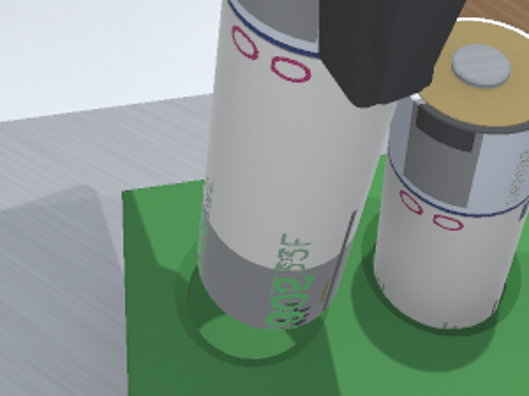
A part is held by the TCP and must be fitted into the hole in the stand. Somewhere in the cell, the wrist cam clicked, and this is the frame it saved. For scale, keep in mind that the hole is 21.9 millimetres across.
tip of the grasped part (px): (268,261)
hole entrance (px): (252,287)
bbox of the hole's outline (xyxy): [186, 229, 318, 353]
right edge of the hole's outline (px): (318,284)
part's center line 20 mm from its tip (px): (285,178)
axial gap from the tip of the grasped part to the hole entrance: 16.9 mm
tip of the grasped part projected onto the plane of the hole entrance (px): (270,317)
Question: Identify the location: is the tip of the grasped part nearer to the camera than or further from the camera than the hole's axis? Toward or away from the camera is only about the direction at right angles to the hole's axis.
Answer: nearer
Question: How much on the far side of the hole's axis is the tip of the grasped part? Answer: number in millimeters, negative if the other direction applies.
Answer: -5.3
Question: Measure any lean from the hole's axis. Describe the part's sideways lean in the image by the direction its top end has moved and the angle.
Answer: Right, 7.7°
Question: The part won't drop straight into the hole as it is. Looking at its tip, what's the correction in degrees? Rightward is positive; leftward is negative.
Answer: +7.7°
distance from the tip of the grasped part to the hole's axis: 6.0 mm
